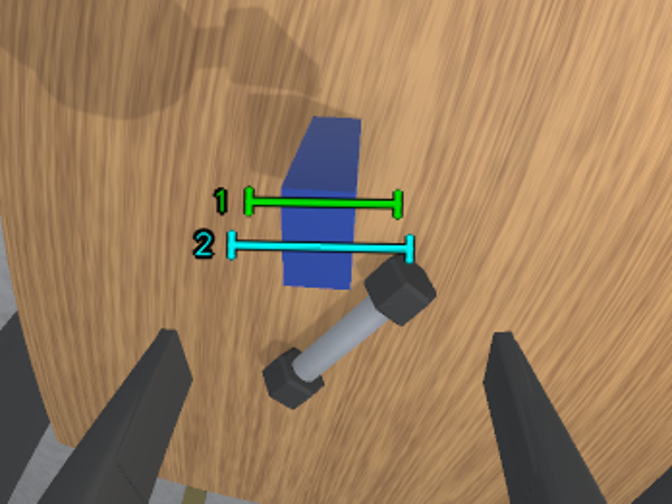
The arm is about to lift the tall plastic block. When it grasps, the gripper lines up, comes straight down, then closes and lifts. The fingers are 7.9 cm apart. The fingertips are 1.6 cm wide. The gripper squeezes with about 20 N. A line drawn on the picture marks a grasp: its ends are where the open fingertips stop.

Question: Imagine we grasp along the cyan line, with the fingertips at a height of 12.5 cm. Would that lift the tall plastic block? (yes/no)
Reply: no
